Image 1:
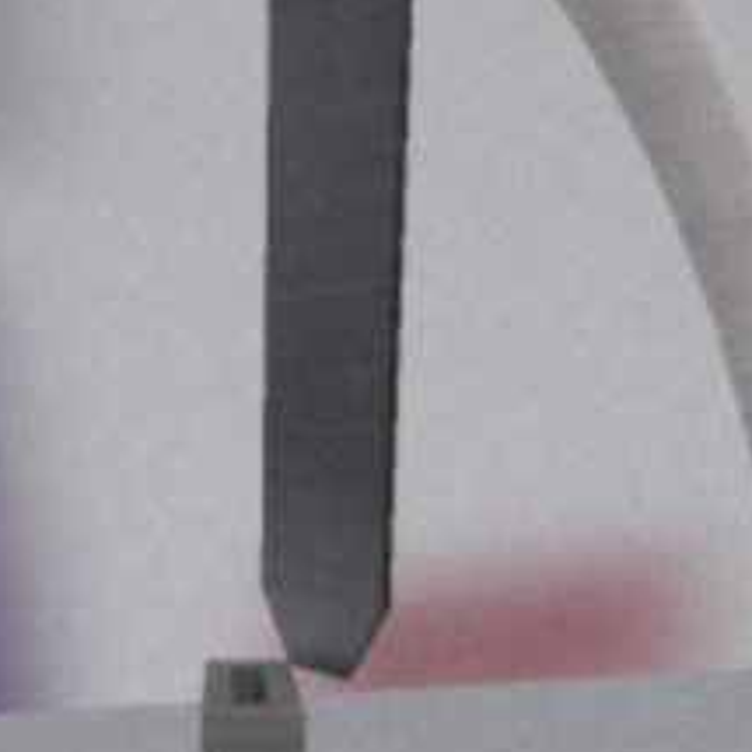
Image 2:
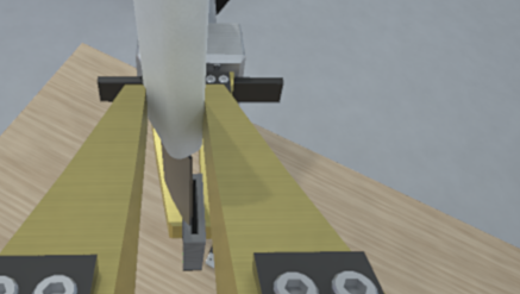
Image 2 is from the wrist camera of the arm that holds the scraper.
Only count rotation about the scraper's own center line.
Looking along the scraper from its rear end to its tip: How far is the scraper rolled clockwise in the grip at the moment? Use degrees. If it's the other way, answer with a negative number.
-27

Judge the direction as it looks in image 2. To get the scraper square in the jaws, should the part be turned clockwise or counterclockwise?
clockwise

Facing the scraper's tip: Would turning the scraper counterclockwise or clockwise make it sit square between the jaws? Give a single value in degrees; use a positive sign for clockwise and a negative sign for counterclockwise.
-27
